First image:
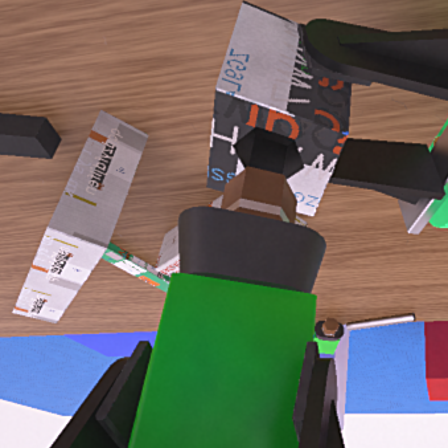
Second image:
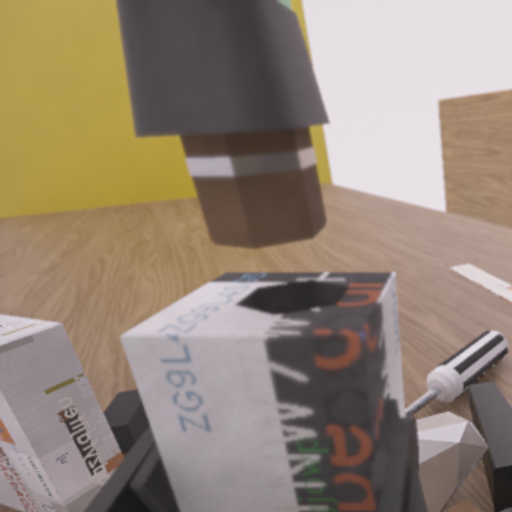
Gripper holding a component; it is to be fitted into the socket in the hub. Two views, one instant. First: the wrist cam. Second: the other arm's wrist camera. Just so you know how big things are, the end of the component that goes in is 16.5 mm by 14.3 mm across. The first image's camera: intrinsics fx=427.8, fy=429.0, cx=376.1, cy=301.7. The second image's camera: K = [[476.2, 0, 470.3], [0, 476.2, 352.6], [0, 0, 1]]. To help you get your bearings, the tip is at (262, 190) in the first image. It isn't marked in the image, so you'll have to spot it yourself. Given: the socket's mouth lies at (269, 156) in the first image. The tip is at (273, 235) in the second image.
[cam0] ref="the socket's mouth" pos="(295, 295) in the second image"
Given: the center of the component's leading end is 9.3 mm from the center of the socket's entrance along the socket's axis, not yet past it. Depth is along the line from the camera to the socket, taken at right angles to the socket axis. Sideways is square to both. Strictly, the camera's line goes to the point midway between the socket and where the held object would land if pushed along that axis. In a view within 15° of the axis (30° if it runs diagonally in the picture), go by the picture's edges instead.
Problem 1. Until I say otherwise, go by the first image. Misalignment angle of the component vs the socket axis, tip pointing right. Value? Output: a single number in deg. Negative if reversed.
-1
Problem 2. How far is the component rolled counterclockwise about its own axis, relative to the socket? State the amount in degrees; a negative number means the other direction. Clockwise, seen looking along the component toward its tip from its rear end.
3
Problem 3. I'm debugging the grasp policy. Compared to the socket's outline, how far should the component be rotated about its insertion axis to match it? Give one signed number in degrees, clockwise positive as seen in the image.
3°
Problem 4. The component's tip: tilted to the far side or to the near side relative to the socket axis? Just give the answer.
Near side
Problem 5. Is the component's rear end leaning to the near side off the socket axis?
No
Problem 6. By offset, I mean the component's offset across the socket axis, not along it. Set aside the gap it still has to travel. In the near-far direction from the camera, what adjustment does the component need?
Move it nearer the camera.
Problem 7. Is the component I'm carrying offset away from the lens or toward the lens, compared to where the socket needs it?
It's offset away from the lens.
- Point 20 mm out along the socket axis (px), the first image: (257, 221)
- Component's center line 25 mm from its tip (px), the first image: (247, 284)
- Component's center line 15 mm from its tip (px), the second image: (246, 122)
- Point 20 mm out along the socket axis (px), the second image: (272, 157)
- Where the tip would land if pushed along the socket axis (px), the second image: (283, 295)
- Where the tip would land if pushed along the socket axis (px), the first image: (268, 162)
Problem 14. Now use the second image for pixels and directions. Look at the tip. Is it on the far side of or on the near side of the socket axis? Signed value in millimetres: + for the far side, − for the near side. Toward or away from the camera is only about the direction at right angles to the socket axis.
0.7
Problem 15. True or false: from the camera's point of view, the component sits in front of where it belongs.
False
